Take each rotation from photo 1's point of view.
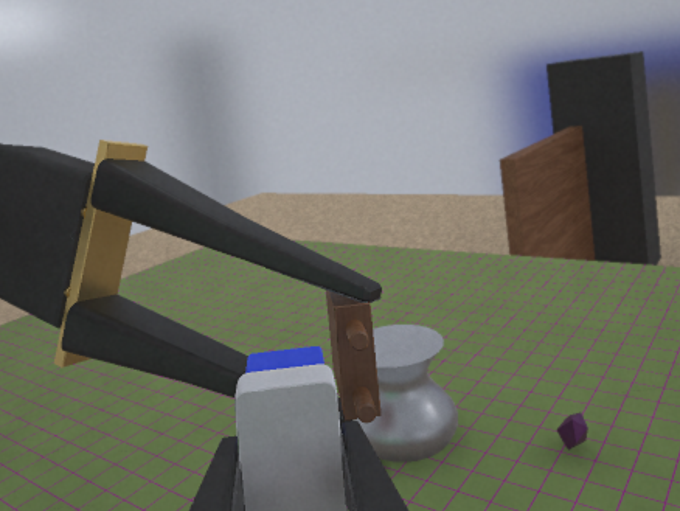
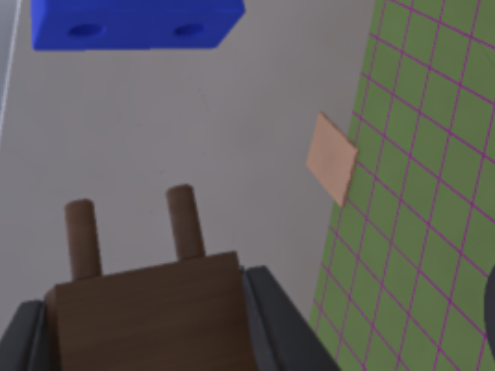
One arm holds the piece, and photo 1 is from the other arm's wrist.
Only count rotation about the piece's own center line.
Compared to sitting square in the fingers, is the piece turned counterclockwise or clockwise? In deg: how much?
Counterclockwise, 17.4°
